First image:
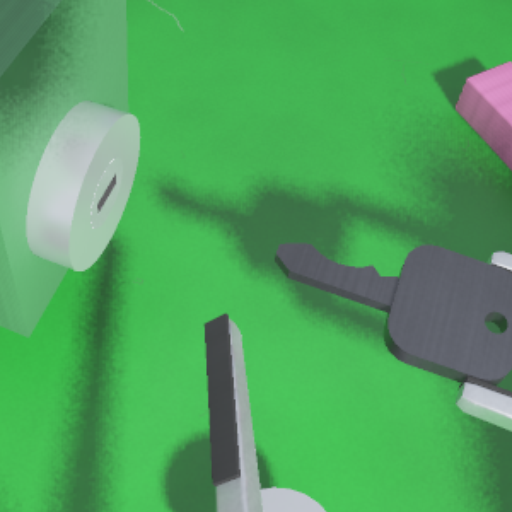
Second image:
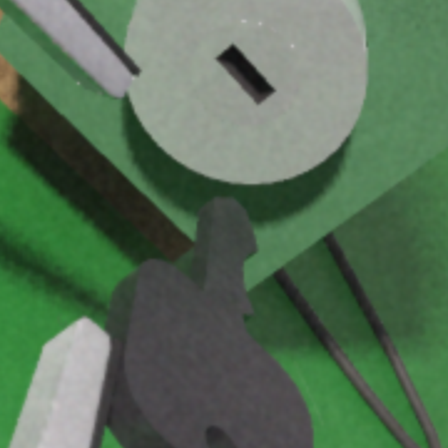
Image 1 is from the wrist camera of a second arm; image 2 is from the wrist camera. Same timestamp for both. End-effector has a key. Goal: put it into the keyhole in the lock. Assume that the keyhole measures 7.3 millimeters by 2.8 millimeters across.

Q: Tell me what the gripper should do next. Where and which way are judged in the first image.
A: It's lined up and straight, so push it straight in.
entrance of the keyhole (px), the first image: (106, 193)
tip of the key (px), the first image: (277, 252)
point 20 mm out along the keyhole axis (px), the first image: (218, 232)
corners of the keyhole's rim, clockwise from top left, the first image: (115, 172), (116, 183), (97, 214), (97, 204)
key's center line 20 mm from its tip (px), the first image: (394, 292)
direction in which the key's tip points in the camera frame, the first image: [-0.92, -0.32, 0.23]
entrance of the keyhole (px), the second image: (245, 74)
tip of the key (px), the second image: (231, 211)
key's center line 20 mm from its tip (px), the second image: (220, 329)
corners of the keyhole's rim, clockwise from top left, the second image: (214, 58), (233, 42), (276, 90), (258, 105)
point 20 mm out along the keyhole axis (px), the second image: (236, 160)
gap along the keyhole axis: 30.1 mm
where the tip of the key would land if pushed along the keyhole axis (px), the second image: (246, 74)
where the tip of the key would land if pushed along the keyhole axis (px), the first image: (106, 192)
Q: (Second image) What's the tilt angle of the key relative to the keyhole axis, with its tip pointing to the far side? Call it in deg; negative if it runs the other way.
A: 0
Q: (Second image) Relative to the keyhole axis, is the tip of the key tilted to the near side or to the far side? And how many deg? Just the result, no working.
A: 0 degrees
